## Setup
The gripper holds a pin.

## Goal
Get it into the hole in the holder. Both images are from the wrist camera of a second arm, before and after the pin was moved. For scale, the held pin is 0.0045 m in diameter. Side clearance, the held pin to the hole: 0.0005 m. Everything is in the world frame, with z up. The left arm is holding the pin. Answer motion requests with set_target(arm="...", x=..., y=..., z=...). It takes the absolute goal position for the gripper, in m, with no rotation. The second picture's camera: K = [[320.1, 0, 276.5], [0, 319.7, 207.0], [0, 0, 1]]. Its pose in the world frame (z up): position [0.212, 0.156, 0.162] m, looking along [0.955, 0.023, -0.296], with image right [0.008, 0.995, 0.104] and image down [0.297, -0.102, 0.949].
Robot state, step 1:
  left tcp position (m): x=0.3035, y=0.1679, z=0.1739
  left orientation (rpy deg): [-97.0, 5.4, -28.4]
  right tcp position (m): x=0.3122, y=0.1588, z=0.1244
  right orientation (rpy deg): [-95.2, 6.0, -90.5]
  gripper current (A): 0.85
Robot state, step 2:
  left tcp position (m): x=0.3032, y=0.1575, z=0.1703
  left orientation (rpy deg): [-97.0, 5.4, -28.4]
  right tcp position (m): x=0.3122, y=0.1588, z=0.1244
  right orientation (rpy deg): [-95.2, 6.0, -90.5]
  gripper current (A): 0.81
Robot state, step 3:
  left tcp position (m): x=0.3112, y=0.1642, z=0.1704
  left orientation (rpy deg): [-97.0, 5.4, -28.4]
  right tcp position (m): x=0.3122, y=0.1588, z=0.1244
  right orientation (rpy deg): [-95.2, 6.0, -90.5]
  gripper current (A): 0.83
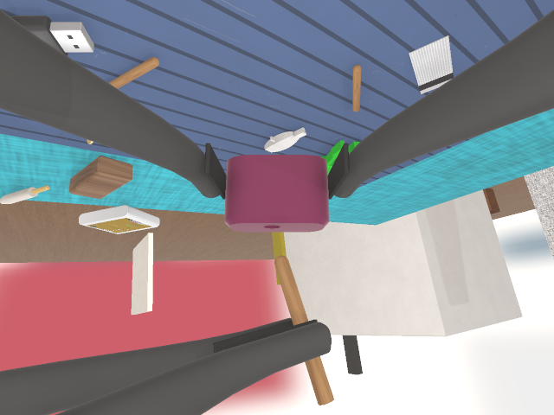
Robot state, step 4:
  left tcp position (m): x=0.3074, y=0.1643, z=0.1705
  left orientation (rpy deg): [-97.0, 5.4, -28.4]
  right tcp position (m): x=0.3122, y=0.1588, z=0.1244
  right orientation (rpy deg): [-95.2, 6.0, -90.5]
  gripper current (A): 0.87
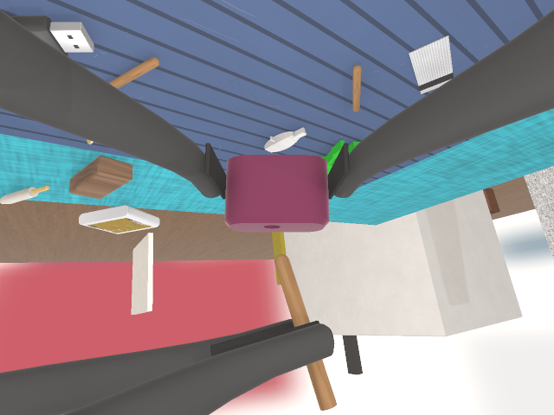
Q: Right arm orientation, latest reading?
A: [-95.2, 6.0, -90.5]

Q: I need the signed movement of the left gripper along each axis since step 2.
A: x=0.0042, y=0.0068, z=0.0002

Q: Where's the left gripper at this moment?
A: x=0.3074, y=0.1643, z=0.1705

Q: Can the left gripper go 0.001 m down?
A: set_target(arm="left", x=0.3074, y=0.1643, z=0.1695)
